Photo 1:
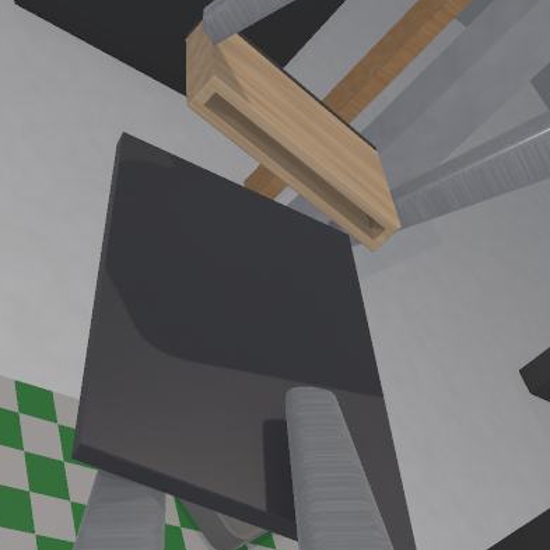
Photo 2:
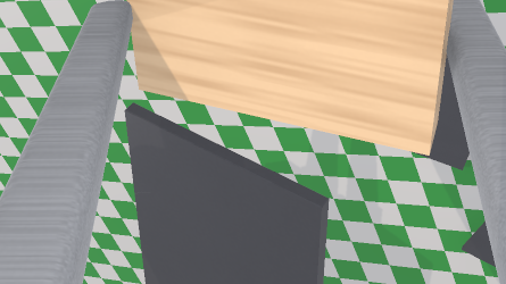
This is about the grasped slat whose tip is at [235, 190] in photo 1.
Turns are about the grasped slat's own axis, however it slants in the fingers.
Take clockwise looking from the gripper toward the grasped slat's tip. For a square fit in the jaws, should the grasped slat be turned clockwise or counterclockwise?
counterclockwise

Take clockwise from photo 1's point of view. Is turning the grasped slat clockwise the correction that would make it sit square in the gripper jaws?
no

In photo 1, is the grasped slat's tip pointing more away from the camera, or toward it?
away

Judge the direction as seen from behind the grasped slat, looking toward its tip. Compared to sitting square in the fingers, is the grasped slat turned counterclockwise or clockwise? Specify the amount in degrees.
clockwise, 29 degrees

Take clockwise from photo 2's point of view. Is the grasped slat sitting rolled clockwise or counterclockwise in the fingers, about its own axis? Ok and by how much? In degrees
counterclockwise, 29 degrees
